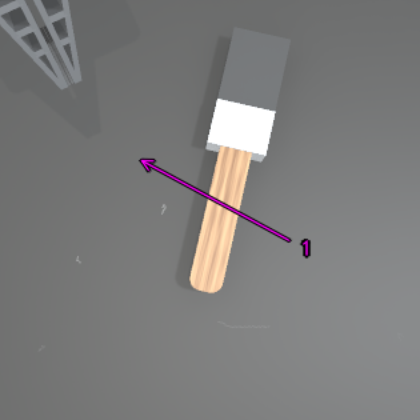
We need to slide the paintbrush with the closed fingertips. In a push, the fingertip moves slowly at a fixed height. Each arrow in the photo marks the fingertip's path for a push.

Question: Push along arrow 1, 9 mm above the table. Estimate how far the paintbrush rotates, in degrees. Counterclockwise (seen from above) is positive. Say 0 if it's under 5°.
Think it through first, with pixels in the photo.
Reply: The push goes from (289, 240) to (141, 160).
In the photo, it goes mostly left.
The center of mass is at (236, 146).
The push's line passes below the center of mass.
Pushing left, below the center of mass, turns it clockwise.
Answer: -52
